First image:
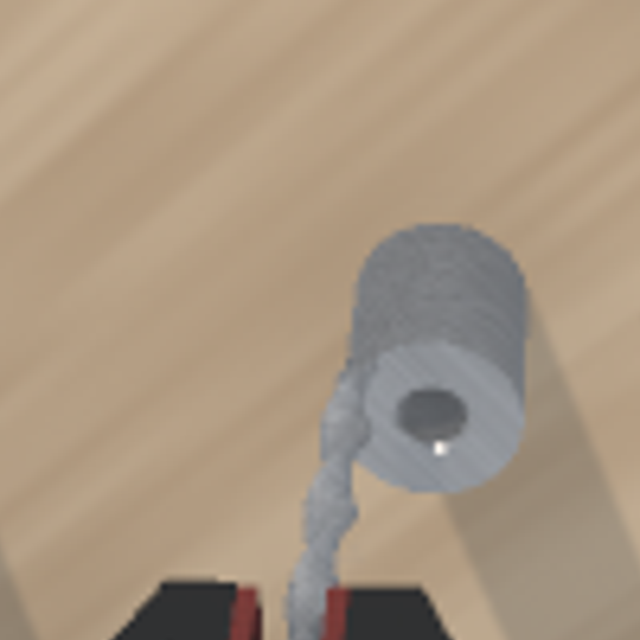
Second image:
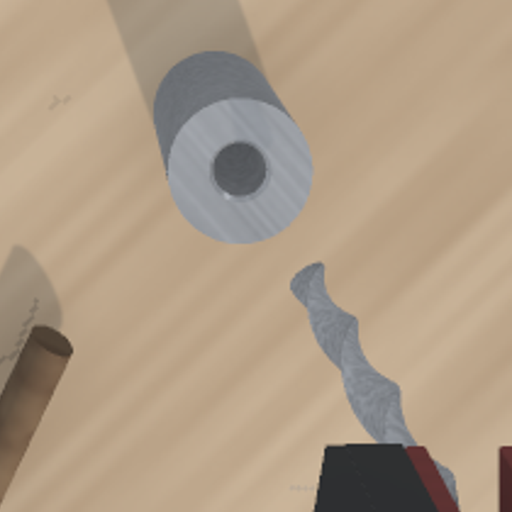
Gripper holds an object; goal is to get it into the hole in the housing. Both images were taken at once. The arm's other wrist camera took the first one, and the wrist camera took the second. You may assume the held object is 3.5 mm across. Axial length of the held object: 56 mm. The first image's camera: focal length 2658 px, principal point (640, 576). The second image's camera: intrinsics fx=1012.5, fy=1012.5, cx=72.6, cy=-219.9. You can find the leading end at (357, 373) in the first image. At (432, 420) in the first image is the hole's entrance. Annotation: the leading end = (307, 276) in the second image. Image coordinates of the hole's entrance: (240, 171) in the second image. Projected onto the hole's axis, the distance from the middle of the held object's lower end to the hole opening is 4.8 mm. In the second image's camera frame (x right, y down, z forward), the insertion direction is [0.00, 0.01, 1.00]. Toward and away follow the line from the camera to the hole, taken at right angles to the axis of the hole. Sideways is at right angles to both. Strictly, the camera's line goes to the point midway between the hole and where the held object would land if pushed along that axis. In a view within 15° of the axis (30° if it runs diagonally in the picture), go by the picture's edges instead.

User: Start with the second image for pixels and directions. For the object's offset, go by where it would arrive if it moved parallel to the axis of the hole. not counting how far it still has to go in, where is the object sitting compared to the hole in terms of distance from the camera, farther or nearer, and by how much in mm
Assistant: farther, 8.2 mm
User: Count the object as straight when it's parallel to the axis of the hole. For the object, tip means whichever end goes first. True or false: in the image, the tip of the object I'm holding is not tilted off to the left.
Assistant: False
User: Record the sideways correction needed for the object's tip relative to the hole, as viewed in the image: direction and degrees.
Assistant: Right, 2°
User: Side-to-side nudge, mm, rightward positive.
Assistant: -1.4 mm
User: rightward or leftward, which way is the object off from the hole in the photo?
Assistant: rightward
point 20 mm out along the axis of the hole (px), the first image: (418, 598)
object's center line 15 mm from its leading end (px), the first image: (332, 508)
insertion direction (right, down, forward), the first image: [-0.02, -0.61, 0.79]
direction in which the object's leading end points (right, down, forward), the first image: [0.02, -0.61, 0.79]
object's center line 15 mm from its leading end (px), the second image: (366, 381)
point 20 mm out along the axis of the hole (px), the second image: (289, 282)
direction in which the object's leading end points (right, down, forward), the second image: [-0.04, 0.02, 1.00]
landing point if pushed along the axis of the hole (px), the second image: (294, 250)
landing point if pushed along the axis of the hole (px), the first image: (362, 334)
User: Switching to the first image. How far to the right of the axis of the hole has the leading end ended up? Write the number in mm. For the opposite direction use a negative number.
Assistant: -5.3
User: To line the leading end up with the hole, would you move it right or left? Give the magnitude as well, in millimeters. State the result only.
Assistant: 5.3 mm right
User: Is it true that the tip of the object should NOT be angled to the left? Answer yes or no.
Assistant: no
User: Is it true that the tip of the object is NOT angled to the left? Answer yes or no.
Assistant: yes
